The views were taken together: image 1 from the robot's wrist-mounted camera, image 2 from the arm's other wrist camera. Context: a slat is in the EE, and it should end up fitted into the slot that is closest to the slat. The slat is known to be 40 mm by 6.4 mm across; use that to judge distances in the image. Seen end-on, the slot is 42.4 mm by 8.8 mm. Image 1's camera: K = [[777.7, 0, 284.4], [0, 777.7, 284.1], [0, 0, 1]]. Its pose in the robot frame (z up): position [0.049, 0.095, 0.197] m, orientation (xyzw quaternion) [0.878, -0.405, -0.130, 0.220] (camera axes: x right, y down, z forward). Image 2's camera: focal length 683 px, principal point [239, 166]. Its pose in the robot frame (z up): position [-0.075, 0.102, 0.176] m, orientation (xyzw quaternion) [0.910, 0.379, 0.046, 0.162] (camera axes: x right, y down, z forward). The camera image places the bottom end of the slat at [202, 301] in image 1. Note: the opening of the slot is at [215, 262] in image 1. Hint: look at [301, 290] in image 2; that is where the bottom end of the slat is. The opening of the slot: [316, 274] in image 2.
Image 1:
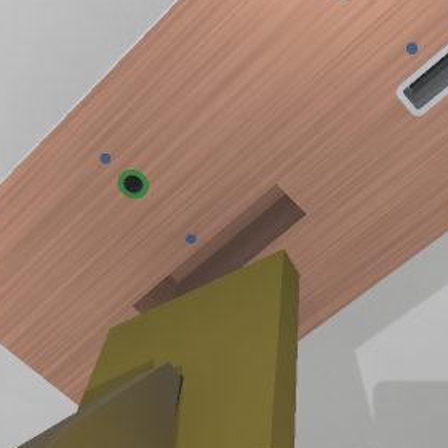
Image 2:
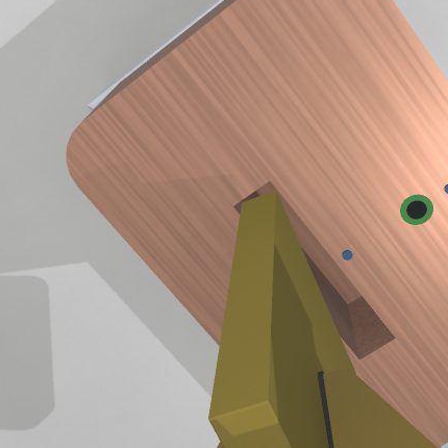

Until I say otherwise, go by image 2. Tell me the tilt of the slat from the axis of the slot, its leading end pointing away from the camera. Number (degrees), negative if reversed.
-1
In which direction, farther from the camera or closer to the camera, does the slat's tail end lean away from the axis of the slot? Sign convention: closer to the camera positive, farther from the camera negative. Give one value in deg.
-1
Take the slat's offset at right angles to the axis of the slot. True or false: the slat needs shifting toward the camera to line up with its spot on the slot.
False
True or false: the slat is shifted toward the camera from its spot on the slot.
True
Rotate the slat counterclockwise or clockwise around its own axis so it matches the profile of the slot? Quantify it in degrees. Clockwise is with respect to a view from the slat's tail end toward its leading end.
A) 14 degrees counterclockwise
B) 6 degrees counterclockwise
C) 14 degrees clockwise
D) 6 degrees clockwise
A
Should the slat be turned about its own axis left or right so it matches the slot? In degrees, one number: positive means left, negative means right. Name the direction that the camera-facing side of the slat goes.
14
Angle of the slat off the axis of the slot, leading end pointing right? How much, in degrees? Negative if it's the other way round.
2
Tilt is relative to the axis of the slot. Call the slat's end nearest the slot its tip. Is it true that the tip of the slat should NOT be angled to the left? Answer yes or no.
no
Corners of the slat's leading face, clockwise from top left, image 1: [110, 327], [283, 247], [299, 274], [127, 350]
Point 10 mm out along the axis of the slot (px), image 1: [209, 286]
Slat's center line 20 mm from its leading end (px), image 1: [188, 362]
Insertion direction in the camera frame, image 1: [0.05, -0.49, 0.87]
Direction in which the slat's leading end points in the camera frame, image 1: [0.03, -0.51, 0.86]
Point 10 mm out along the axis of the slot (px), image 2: [320, 300]
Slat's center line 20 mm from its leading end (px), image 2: [303, 357]
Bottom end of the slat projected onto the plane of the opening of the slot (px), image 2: [299, 265]
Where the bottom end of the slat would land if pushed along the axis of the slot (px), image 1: [209, 277]
